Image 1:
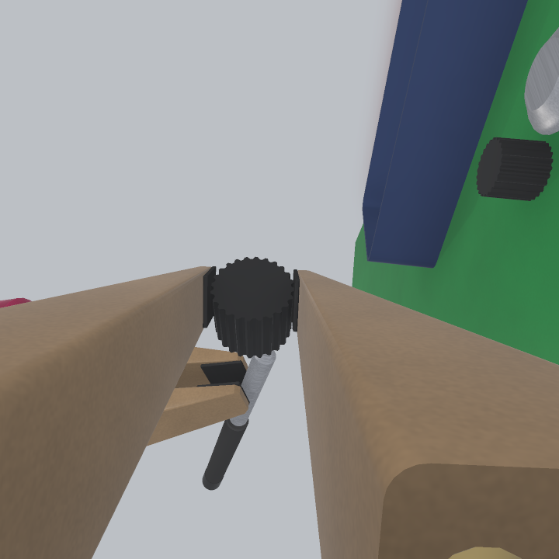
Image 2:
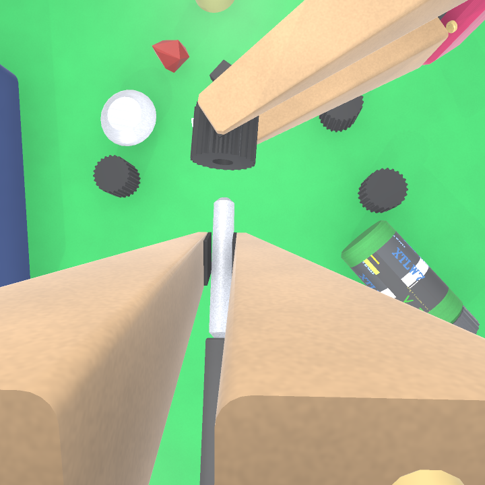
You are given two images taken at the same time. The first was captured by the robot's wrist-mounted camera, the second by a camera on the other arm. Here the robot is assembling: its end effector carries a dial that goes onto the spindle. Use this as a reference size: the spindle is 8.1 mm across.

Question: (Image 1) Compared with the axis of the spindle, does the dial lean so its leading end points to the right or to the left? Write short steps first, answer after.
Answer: Leading end at [253, 325]
10 mm back along its center line: [253, 306]
If it were straight, that would be at [260, 306]
The difference has a component of 6.5 px to the left
At about 3.17 px/mm, that's 6.5 / 3.17 = 2.1 mm
Its back end leans asin(2.1 / 10) = 12° that way, so its leading end points to the right
Answer: Right

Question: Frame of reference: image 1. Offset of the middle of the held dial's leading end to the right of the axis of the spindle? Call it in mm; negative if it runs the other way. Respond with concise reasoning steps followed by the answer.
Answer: Leading end at [253, 325], spindle at [266, 351]
Gap along the axis ≈ 12.3 mm
Pushed straight on, it lands at [245, 346]
Its miss has a component of 21.1 px to the left
Scale that way ≈ 2.84 px/mm
Offset = 21.1 / 2.84 = 7.4 mm
Answer: -7.4

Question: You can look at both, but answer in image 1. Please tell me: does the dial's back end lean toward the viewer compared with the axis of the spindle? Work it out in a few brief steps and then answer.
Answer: Leading end at [253, 325]
10 mm back along its center line: [253, 306]
If it were straight, that would be at [260, 306]
The difference has a component of 2.7 px toward the viewer
At about 2.37 px/mm, that's 2.7 / 2.37 = 1.1 mm
Its back end leans asin(1.1 / 10) = 6° that way, so its leading end points away from the viewer
Answer: Yes

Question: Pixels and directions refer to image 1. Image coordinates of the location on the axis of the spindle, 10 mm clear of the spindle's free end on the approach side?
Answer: [273, 334]

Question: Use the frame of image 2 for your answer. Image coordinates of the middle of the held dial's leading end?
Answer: [222, 162]

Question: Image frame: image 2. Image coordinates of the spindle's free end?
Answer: [224, 199]

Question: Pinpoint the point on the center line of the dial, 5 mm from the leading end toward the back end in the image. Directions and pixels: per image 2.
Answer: [223, 149]

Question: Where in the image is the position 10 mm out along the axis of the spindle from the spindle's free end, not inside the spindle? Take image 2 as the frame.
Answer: [225, 176]

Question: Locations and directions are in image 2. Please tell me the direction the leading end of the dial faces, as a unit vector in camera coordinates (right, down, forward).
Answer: [-0.08, 1.00, -0.06]

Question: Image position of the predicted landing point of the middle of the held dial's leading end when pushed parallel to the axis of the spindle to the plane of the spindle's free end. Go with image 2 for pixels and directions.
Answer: [221, 191]
